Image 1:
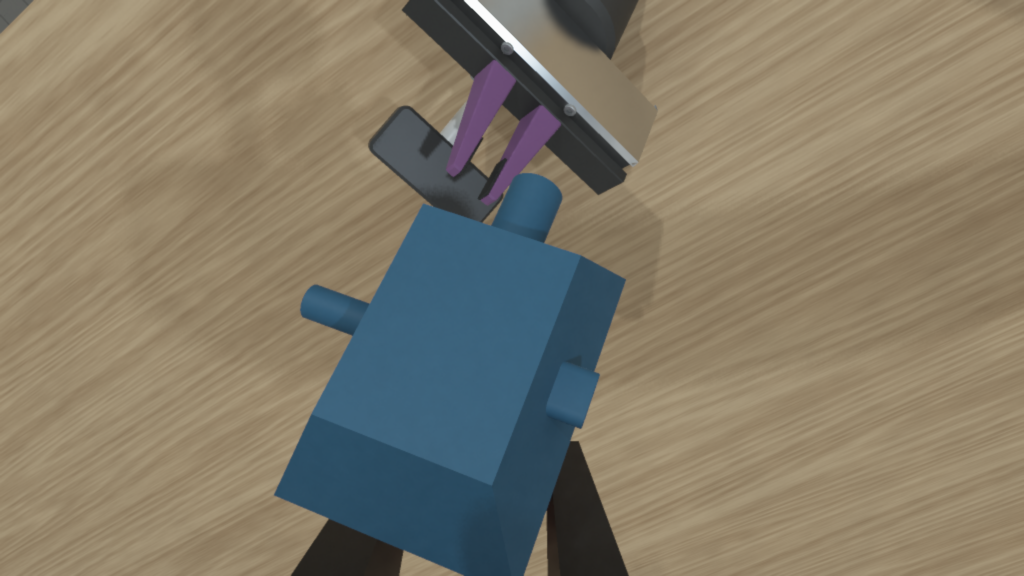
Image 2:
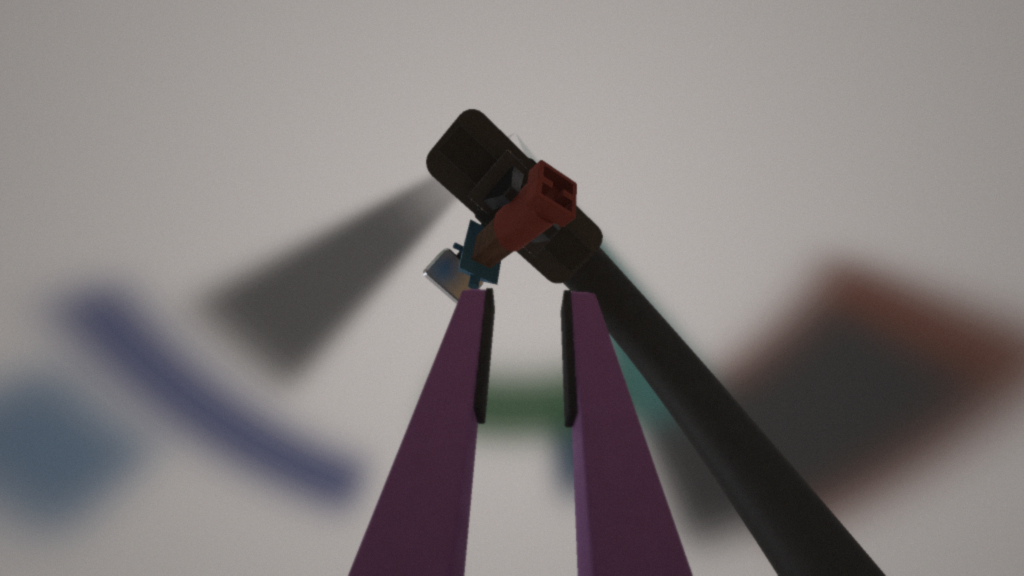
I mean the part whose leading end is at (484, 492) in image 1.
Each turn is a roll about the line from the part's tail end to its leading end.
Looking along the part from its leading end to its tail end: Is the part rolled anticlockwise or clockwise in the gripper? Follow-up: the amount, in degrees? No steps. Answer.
anticlockwise, 19 degrees
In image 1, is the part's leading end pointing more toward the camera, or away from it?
away
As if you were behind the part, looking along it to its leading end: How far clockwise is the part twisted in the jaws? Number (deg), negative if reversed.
+19
